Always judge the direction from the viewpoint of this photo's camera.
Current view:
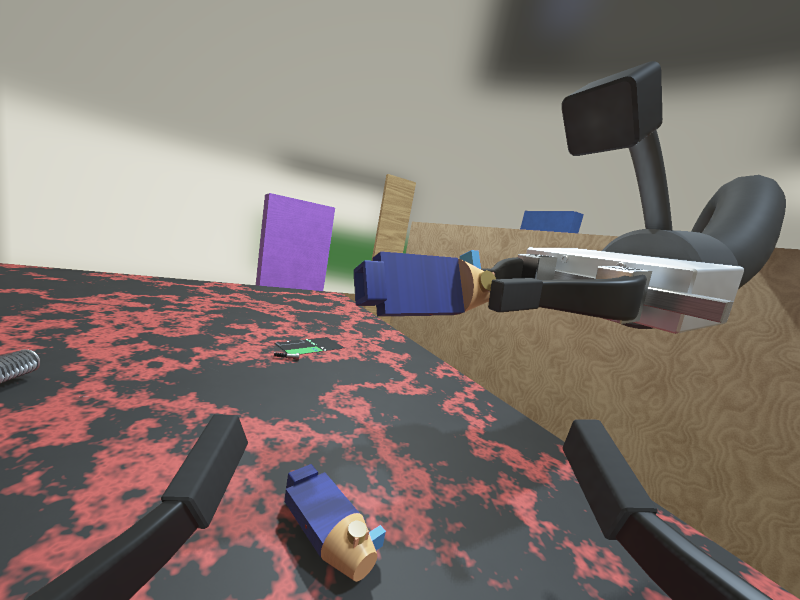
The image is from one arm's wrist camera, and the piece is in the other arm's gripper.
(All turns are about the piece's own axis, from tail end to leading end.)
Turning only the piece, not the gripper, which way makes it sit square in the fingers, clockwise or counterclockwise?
clockwise
